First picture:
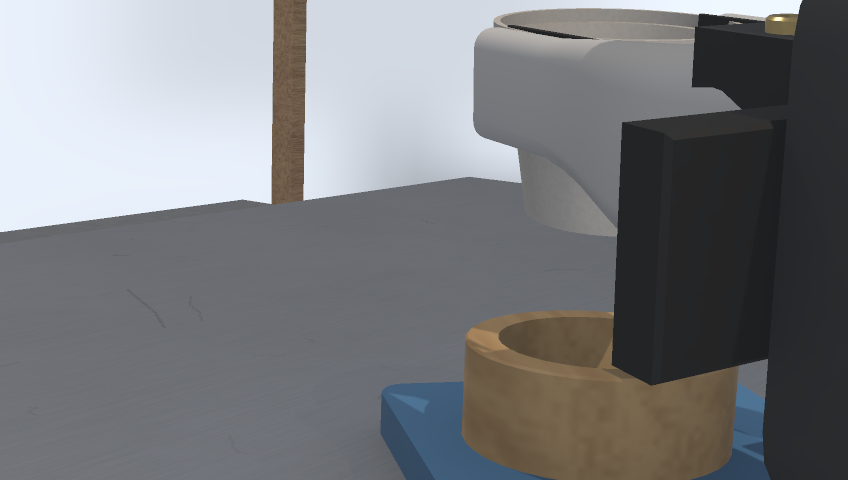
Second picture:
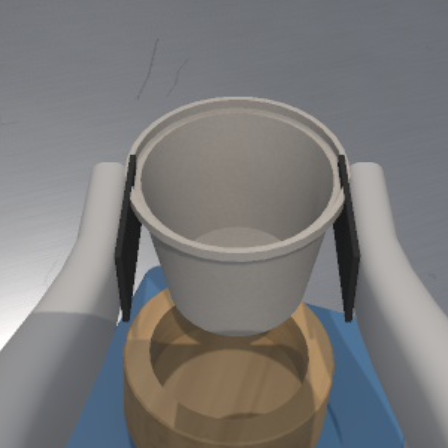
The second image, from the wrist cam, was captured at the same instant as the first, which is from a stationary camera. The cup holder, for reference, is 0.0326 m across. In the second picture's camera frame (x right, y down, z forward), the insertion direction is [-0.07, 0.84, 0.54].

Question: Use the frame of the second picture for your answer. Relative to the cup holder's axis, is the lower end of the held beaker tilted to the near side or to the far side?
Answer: Far side
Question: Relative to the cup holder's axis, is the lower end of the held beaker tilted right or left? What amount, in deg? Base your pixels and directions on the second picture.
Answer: 4 deg right
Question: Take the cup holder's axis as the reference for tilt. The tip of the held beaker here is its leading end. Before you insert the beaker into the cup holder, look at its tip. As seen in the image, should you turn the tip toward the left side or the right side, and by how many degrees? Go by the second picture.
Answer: The left side, 4 degrees
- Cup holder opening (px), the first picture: (600, 341)
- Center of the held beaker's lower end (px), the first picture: (608, 212)
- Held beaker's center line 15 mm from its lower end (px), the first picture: (614, 117)
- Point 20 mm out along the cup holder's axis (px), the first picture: (607, 216)
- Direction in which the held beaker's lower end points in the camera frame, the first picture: [-0.02, 0.96, 0.29]
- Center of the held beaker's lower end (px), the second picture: (237, 277)
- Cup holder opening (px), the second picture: (229, 349)
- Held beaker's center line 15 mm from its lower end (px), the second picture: (237, 224)
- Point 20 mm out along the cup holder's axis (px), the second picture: (236, 279)
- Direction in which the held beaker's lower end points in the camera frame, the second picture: [0.00, 0.78, 0.62]
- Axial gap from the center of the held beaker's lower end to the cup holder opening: 20.7 mm
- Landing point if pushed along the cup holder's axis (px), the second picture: (229, 350)
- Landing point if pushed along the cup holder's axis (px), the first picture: (601, 341)
